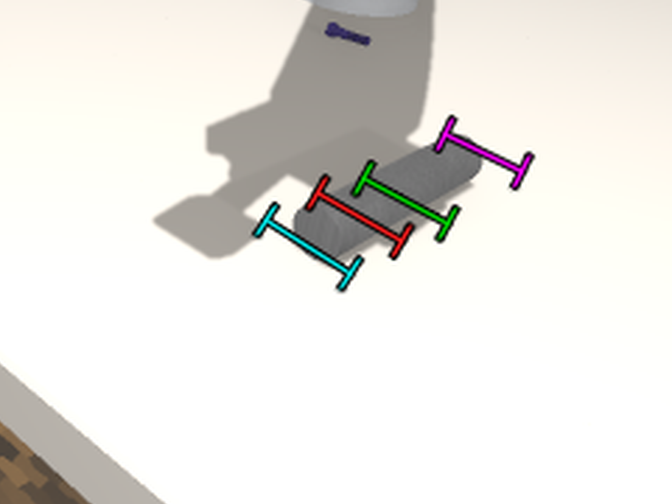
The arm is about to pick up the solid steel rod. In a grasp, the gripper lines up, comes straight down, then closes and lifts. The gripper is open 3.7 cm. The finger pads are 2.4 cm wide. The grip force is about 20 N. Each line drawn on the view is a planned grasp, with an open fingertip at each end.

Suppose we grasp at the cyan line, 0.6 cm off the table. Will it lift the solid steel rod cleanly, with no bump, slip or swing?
Yes
